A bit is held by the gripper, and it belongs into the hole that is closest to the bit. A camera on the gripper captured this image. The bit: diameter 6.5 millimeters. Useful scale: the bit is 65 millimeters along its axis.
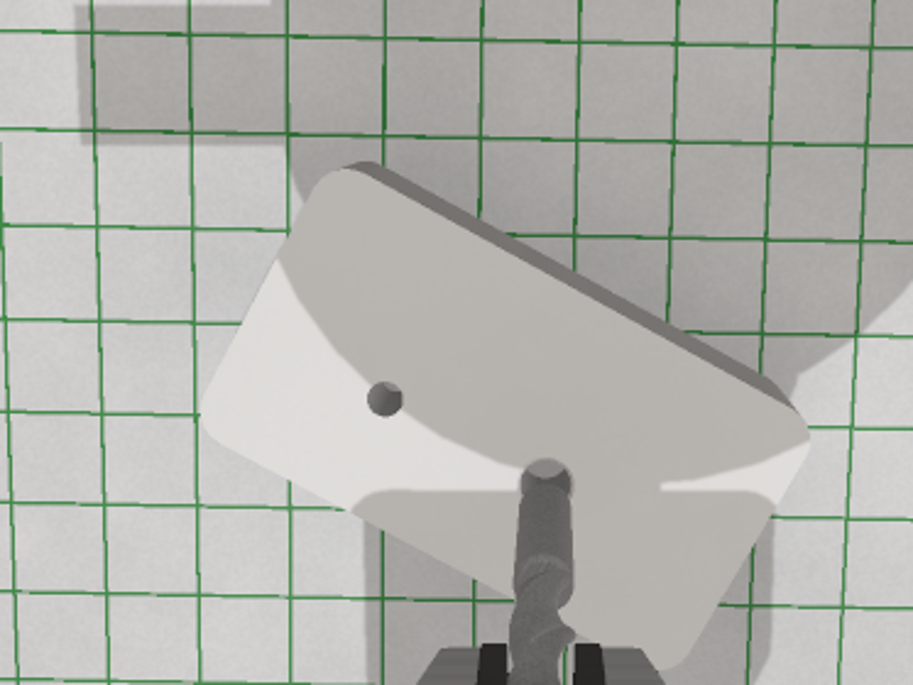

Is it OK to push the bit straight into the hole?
Yes. It's lined up and straight, so guide it straight in.
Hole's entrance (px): x=545, y=485
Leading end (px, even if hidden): x=545, y=507
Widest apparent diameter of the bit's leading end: 41 px
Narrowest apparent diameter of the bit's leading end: 40 px
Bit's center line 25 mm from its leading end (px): x=543, y=572
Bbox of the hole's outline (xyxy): [520, 460, 570, 510]
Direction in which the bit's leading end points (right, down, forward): [0.01, -0.15, 0.99]
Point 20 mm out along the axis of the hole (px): x=545, y=530
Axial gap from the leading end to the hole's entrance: 10 mm
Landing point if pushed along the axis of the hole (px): x=545, y=485
